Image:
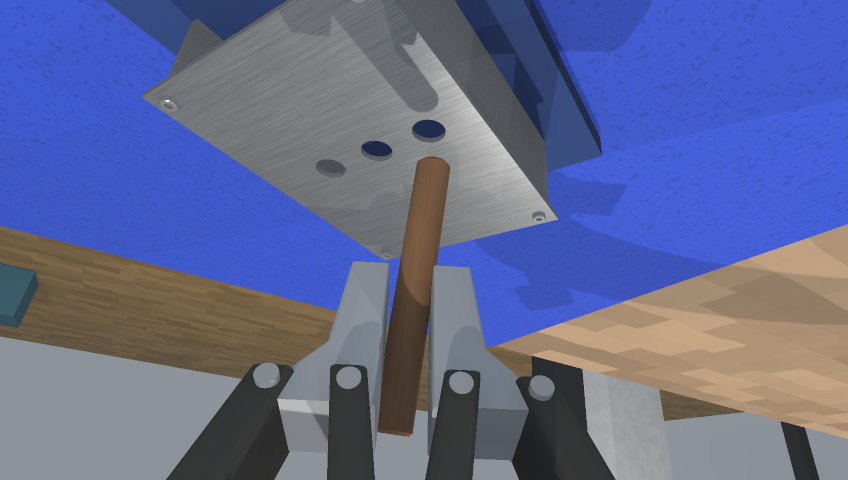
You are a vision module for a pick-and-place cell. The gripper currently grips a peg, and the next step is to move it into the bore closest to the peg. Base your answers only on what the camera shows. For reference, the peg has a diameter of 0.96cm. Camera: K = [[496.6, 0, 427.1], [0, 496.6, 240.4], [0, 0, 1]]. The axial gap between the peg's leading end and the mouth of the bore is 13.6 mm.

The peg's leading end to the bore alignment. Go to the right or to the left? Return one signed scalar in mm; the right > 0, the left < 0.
-2.2
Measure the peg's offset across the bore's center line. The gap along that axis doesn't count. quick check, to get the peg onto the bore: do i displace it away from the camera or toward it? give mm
away from the camera, 2.2 mm
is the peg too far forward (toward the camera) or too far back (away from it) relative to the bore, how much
too far forward, 2.2 mm
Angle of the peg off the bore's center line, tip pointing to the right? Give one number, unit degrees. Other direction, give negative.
4
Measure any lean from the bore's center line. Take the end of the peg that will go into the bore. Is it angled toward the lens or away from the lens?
Toward the lens
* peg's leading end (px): (433, 164)
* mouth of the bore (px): (428, 131)
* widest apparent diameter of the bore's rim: 34 px
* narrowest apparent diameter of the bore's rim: 23 px
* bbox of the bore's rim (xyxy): [411, 119, 445, 142]
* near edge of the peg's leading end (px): (434, 156)
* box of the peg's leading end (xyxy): [420, 156, 447, 171]
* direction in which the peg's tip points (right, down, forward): [0.14, -0.92, 0.36]
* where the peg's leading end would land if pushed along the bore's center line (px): (436, 127)
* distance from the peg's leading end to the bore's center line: 3.1 mm
